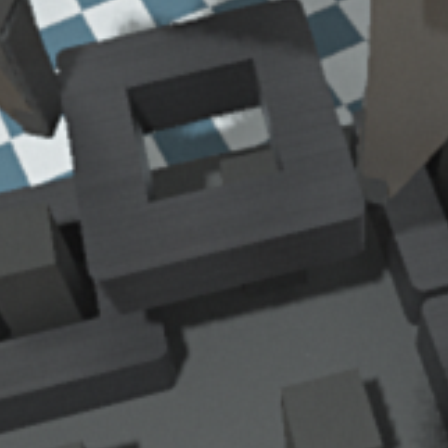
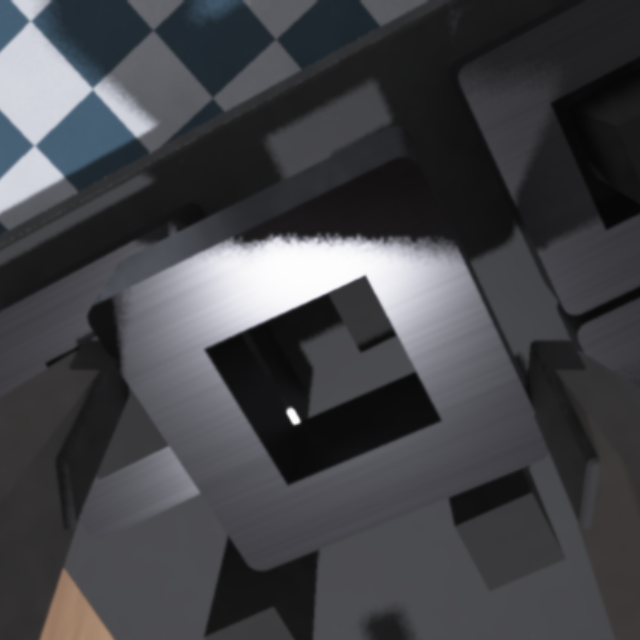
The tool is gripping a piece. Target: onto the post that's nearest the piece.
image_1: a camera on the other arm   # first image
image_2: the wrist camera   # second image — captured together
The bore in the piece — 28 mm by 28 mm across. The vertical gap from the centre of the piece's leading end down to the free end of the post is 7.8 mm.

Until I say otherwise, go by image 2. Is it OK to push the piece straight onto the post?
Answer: No. Tilt the piece's rear end 6.2° toward the viewer, pivoting on its leading end. Move the piece 9.6 mm to the right and 4.4 mm toward the viewer. Then slide it straight on.
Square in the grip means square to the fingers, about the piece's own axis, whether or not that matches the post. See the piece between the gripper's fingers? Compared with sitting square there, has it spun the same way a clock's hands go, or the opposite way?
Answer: It has spun the opposite way to a clock's hands, by 26.8°.
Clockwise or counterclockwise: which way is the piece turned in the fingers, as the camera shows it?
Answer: counterclockwise
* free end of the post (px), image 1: [261, 181]
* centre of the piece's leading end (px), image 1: [214, 172]
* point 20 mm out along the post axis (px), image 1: [257, 132]
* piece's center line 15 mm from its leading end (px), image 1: [206, 141]
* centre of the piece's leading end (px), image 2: [327, 331]
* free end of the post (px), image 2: [380, 295]
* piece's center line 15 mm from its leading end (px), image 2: [325, 368]
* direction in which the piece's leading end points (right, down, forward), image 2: [0.02, -0.43, 0.90]
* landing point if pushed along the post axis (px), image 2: [328, 319]
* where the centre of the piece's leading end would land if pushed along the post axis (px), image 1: [217, 190]
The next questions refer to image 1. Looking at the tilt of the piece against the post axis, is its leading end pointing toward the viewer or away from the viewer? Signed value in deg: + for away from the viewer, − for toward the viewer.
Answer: 5.8
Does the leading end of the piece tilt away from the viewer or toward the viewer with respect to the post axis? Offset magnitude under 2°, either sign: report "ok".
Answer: away
